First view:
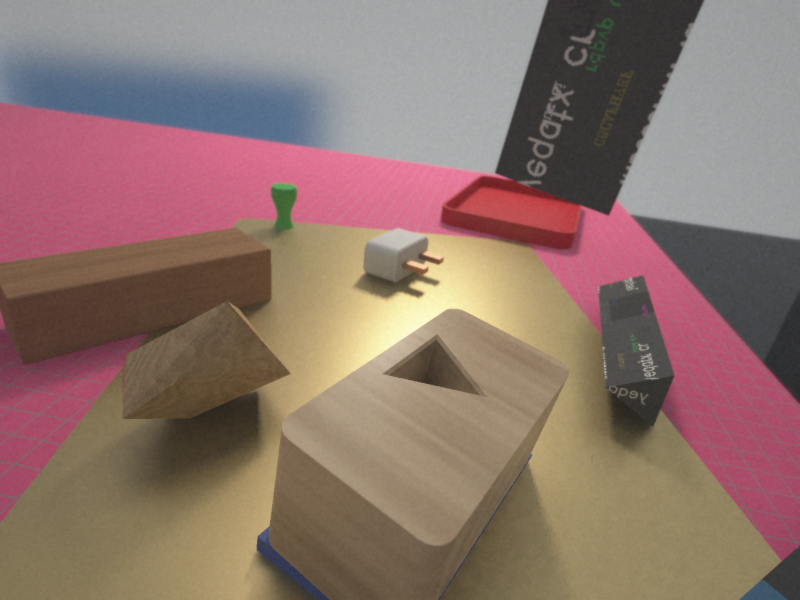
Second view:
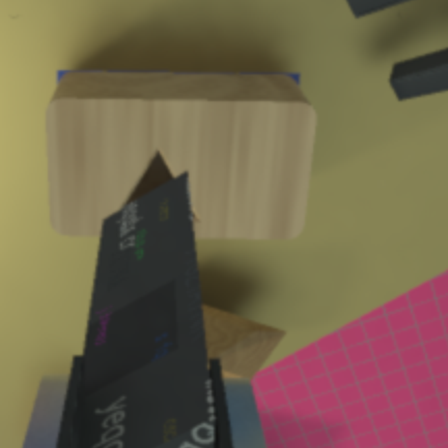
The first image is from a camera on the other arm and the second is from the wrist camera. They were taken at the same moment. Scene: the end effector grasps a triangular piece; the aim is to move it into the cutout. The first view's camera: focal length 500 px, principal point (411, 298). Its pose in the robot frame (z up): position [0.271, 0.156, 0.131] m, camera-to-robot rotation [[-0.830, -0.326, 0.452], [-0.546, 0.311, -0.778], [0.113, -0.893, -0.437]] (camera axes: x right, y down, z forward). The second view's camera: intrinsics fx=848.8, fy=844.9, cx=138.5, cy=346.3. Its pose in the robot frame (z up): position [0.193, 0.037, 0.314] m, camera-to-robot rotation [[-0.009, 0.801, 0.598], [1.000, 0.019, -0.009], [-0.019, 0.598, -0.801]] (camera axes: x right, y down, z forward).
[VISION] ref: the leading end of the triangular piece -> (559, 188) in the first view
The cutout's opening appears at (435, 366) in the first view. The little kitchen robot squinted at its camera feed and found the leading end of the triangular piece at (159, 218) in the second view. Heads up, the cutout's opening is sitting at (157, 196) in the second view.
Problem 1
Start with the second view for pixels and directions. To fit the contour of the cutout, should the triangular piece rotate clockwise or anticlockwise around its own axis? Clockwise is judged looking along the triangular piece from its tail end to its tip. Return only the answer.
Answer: Anticlockwise

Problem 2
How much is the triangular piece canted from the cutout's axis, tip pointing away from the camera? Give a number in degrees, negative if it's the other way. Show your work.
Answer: Tip at (159, 218)
50 mm back along its center line: (160, 299)
If it were straight, that would be at (160, 299)
The difference has a component of 0.0 px nearer to the camera
At about 4.04 px/mm, that's 0.0 / 4.04 = 0.0 mm
Its tail end leans asin(0.0 / 50) = 0° that way
=> 0

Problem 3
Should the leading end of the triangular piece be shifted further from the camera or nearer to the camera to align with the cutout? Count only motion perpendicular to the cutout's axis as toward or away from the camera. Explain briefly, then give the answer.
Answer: The second view: tip at (159, 218), cutout at (157, 196)
The first view: tip at (559, 188), cutout at (435, 366)
Let g be the gap along the axis, d the offset away from the second view's camera, and s the offset to the right in the second view
s ≈ 0.6 mm
In the second view it looks 5.9 mm out along the axis: 0.33 g + 0.94 d = 5.9
In the first view it looks 47.6 mm out along the axis: 0.81 g + 0.2 d - 0.56 s = 47.6
Solving: g = 63.1 mm, d = -15.9 mm
=> Further
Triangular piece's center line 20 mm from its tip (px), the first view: (593, 98)
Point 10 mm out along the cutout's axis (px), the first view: (444, 340)
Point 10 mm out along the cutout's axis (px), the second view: (157, 206)
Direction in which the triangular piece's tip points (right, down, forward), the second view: [0.02, -0.49, 0.87]
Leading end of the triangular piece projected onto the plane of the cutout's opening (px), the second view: (158, 150)
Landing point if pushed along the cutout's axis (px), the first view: (481, 393)

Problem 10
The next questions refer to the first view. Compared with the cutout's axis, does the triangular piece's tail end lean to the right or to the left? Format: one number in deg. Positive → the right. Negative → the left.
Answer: 0
